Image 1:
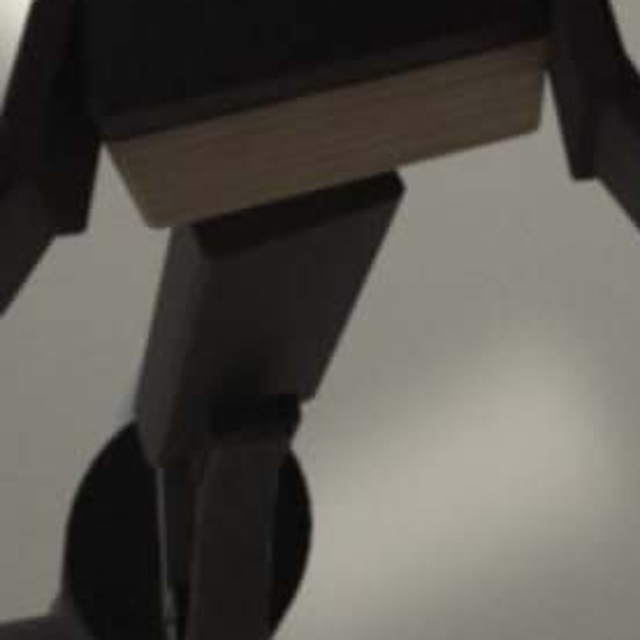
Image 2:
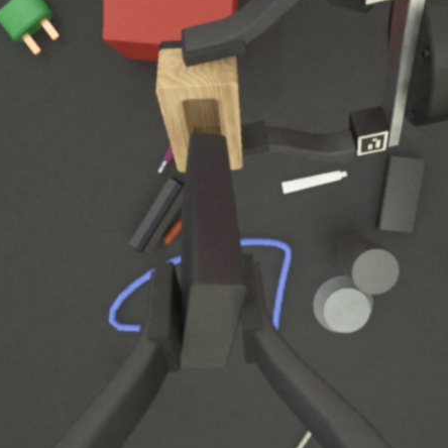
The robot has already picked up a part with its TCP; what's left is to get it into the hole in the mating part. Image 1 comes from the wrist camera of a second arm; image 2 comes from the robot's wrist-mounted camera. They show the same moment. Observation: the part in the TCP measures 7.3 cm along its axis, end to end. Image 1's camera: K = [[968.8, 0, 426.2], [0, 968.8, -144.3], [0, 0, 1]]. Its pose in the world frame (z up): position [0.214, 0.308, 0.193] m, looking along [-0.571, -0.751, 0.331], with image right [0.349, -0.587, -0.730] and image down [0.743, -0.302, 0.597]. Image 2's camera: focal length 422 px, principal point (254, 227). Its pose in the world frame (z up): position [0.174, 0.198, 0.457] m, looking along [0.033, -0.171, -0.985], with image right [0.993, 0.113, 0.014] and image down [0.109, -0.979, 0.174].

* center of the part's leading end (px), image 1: (297, 189)
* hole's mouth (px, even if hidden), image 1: (329, 80)
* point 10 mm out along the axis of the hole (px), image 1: (336, 117)
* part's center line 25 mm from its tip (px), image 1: (269, 272)
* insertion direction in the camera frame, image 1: [-0.03, -0.71, -0.70]
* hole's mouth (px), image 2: (204, 133)
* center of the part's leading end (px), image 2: (202, 173)
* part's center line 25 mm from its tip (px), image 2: (204, 214)
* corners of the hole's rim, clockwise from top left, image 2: (180, 103), (217, 101), (224, 159), (193, 161)
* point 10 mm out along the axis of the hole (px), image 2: (204, 151)
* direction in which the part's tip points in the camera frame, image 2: [-0.12, -0.66, 0.75]
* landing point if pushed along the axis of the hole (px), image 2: (203, 120)
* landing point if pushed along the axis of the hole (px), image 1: (273, 96)

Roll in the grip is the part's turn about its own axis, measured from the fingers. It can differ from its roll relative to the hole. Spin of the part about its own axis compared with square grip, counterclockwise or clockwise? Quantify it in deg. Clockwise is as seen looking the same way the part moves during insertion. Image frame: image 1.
14° clockwise

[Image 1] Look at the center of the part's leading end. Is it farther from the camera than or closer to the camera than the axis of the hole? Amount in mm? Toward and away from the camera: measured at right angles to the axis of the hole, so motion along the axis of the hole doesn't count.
0.2 mm closer

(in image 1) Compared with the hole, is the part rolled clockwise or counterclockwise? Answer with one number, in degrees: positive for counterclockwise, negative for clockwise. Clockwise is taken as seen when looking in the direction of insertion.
-14

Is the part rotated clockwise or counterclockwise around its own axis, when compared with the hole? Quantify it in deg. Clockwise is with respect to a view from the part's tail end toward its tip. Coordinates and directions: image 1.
14° clockwise

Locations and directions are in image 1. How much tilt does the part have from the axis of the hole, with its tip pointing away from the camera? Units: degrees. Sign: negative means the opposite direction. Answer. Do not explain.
4

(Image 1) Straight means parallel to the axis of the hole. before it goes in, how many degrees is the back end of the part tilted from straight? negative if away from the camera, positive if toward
+4°

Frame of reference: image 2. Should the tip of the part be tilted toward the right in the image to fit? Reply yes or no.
yes

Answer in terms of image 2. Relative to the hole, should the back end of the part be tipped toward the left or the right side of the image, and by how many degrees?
Toward the left side, 2 degrees
